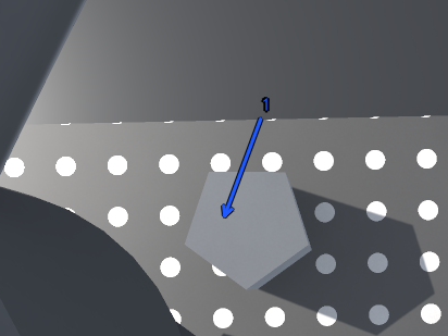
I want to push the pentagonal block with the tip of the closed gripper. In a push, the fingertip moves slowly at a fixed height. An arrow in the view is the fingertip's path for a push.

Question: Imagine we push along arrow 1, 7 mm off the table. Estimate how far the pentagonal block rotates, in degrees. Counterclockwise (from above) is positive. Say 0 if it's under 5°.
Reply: 32
